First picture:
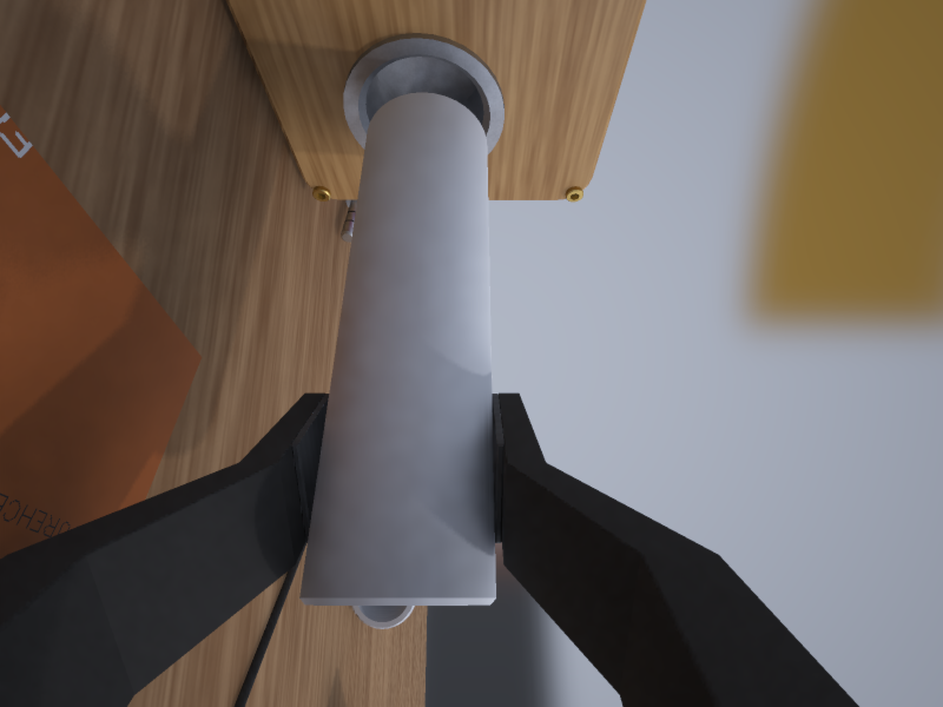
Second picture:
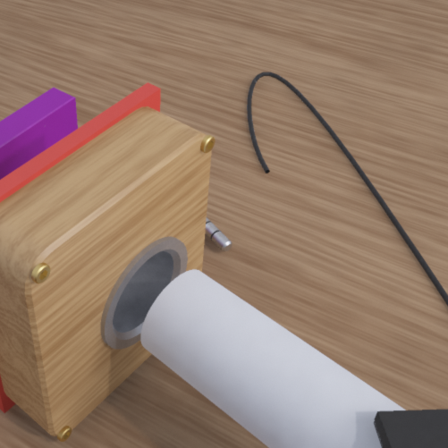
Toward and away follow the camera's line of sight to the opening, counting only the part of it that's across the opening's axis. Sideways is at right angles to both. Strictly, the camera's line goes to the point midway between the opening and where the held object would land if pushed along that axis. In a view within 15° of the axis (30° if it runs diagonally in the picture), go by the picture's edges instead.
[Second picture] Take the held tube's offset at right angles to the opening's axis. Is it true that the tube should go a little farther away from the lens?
Yes
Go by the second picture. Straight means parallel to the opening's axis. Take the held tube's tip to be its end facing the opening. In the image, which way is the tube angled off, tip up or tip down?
Tip up
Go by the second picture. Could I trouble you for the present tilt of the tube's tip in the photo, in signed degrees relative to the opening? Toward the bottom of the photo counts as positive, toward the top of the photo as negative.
-2°
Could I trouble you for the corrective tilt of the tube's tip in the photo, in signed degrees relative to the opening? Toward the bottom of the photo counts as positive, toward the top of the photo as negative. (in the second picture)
+2°
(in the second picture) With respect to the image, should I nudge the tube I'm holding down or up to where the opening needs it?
down
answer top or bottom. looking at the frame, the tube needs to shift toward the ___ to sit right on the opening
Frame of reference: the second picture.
bottom
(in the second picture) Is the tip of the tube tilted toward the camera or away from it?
away
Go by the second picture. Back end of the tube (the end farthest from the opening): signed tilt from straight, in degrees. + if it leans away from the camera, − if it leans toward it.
-2°
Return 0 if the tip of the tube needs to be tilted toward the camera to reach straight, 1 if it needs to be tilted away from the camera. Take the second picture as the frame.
0
